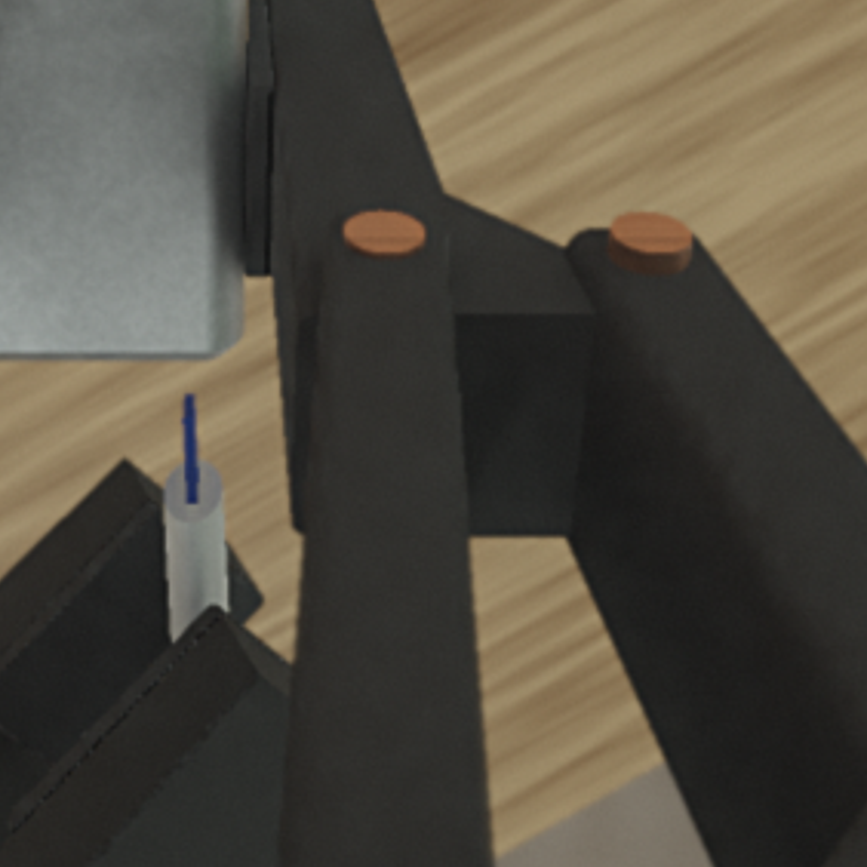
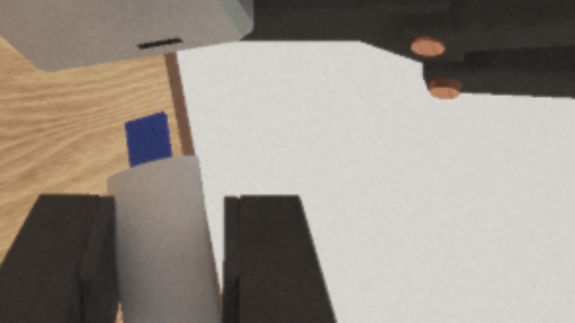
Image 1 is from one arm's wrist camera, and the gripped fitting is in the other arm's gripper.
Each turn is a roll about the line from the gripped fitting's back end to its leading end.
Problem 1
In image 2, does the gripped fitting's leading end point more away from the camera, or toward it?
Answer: away
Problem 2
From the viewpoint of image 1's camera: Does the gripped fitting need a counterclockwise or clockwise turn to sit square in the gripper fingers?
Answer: counterclockwise
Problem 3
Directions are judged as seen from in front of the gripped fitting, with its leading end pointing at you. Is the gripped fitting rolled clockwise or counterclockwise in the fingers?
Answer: clockwise
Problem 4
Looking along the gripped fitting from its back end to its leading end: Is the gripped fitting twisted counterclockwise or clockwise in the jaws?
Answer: counterclockwise
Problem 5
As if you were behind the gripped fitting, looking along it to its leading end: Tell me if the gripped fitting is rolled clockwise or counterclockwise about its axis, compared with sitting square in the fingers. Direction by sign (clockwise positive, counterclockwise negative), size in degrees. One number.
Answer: -21
